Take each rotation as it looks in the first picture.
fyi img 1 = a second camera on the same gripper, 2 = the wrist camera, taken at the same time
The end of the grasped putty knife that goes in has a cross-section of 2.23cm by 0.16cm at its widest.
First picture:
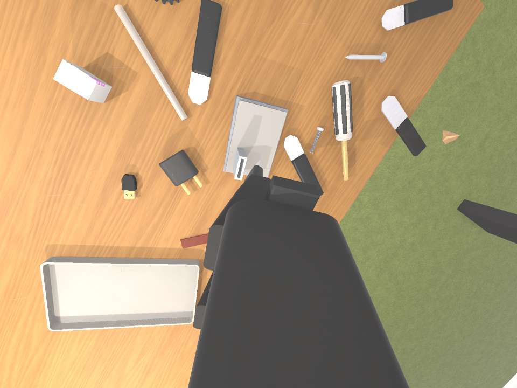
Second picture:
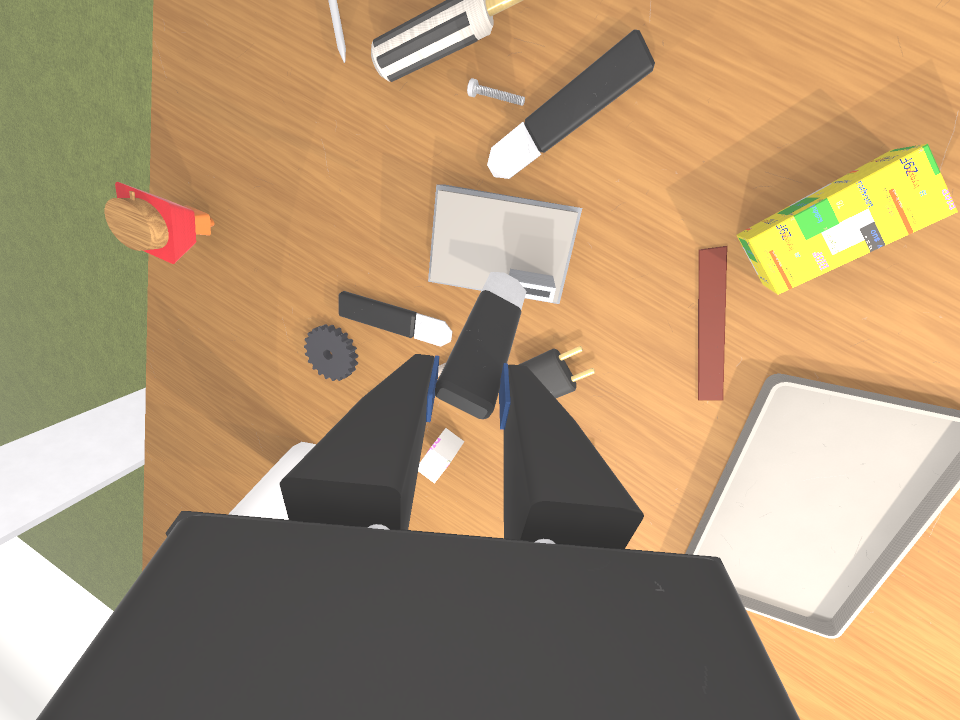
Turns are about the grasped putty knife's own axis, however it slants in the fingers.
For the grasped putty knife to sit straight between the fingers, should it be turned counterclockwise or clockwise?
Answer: Counterclockwise
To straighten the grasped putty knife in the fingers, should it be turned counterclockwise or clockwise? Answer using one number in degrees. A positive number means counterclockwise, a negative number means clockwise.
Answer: 18
